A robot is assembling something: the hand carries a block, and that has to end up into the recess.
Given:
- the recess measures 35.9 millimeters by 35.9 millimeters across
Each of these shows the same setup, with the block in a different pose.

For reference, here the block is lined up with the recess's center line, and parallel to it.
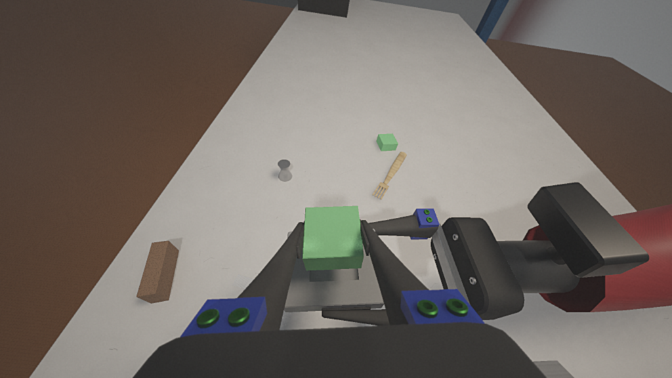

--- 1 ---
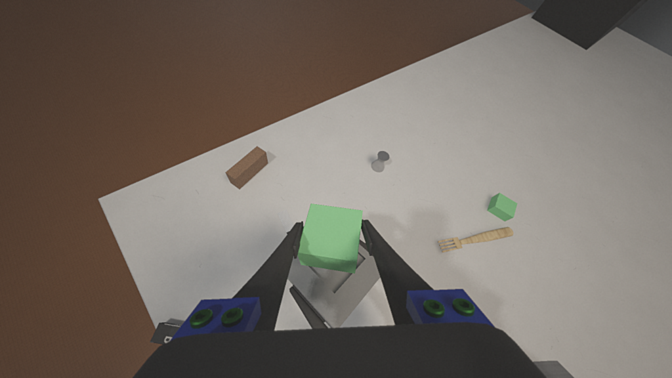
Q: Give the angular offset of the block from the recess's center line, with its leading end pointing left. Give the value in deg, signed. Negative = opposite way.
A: -5

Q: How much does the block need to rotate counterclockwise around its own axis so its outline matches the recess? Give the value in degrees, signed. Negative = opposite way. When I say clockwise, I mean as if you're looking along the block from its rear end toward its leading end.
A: -34

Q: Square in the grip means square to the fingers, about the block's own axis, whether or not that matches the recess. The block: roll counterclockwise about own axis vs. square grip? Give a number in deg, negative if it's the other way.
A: -12

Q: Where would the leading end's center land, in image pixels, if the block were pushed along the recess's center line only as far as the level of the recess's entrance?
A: [330, 256]

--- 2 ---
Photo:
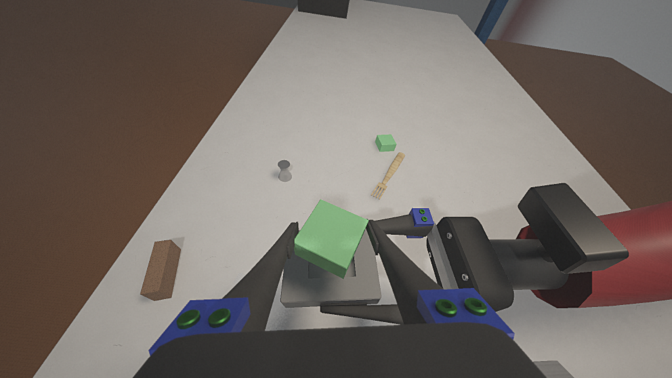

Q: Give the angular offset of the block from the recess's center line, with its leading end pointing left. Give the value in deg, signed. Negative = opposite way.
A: 4

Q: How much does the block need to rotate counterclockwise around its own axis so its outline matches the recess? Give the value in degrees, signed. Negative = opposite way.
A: 28

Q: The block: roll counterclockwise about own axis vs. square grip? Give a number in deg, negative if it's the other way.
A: -28

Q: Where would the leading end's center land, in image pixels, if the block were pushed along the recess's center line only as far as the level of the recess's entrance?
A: [331, 259]

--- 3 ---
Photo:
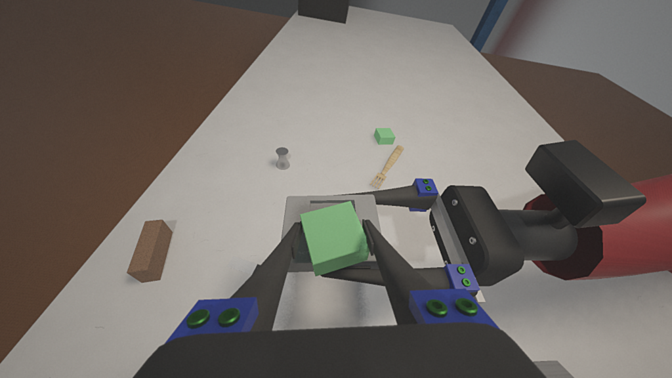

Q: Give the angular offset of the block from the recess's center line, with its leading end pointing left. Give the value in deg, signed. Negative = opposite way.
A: -1

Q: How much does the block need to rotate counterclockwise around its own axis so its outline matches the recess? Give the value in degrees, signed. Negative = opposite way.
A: -15

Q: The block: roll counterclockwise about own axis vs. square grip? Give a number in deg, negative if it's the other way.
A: 15

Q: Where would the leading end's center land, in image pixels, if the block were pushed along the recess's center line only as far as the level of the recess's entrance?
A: [333, 245]

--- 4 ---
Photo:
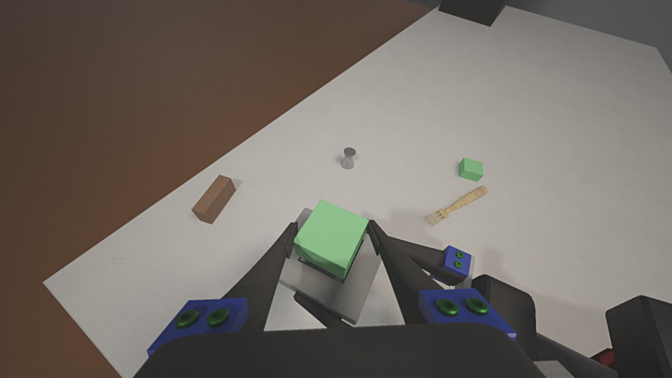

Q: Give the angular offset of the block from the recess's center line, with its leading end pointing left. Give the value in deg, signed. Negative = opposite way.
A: 2

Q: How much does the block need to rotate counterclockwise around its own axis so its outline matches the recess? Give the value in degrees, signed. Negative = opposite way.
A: 0

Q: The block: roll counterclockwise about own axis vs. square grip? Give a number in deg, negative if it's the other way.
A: -29

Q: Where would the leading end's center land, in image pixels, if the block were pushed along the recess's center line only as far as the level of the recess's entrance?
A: [332, 249]

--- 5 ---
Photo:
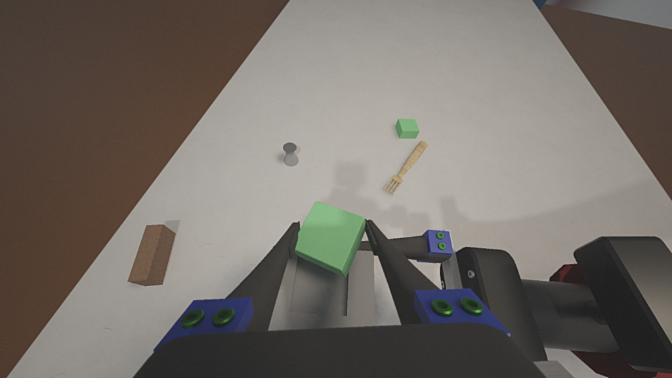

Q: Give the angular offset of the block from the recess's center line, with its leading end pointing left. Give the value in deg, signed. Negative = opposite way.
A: -8

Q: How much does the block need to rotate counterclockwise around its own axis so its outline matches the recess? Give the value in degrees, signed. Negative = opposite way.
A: 21

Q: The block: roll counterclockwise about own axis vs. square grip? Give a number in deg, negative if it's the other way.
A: -27

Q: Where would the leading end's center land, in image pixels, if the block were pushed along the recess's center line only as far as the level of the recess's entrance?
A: [333, 245]

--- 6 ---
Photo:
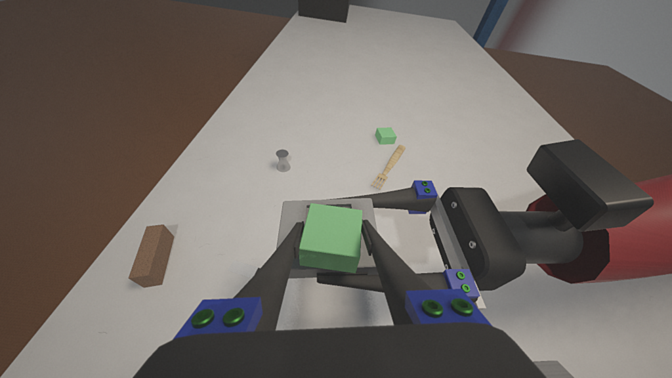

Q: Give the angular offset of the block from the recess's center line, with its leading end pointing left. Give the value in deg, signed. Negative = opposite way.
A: 5

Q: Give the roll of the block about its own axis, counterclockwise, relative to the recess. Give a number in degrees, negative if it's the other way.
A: -9

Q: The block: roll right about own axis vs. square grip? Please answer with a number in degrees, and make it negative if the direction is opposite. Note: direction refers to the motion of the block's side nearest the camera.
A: -8

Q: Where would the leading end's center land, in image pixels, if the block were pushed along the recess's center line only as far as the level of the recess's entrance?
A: [331, 247]

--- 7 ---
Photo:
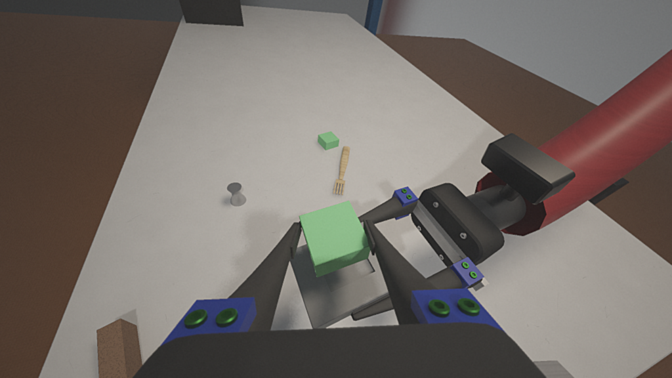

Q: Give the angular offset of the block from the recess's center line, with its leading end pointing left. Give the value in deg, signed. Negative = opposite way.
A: -1

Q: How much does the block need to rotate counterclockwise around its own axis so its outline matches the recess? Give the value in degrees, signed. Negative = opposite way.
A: 4

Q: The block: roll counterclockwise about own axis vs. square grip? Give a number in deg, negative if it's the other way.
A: 18

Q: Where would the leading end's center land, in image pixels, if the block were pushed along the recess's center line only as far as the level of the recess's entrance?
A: [333, 257]
